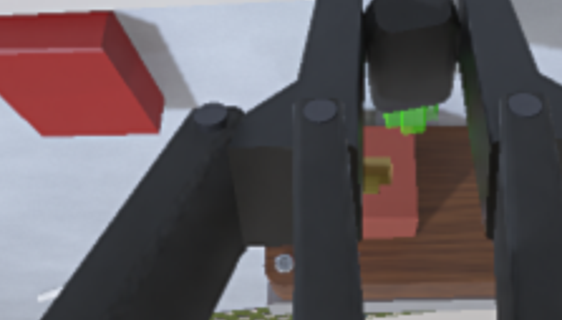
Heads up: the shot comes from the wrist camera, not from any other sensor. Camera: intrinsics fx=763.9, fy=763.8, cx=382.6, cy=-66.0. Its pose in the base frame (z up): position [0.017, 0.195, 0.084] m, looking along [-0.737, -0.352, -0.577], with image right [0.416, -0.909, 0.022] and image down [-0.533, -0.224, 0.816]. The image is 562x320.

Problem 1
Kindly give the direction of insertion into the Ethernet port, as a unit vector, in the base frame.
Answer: [-0.92, -0.40, 0.00]
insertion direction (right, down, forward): [-0.02, 0.58, 0.82]

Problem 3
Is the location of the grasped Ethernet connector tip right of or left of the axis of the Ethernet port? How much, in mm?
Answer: 9.2 mm right

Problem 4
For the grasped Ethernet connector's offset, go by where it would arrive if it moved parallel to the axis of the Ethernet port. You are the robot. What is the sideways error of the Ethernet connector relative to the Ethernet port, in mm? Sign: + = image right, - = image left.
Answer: +9.2 mm
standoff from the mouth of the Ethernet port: 29.0 mm
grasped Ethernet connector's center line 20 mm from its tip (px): (410, 73)
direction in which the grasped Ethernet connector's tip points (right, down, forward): [0.02, 0.57, 0.82]

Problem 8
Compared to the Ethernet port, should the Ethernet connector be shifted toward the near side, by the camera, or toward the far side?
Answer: Toward the near side, 5.2 mm.

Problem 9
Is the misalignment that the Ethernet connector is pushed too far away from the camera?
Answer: Yes

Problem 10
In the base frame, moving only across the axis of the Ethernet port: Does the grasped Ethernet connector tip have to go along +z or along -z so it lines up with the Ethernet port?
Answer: +z
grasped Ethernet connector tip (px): (409, 110)

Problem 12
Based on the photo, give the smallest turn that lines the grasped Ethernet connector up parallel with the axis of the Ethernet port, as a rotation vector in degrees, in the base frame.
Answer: [0, 0, -2]

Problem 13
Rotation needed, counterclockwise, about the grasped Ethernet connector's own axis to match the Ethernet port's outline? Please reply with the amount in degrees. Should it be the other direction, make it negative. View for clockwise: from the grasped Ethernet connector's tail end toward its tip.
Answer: -9
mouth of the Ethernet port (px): (367, 171)
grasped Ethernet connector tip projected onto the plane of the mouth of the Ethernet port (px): (404, 153)

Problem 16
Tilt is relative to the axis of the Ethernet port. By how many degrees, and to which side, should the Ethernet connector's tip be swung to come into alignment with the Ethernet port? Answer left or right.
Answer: 2 degrees, left

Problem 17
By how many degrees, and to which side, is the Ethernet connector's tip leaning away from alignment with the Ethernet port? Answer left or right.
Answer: 2 degrees, right

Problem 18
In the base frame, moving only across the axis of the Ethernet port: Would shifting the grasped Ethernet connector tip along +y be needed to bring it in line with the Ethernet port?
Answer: yes
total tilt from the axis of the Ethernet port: 2°
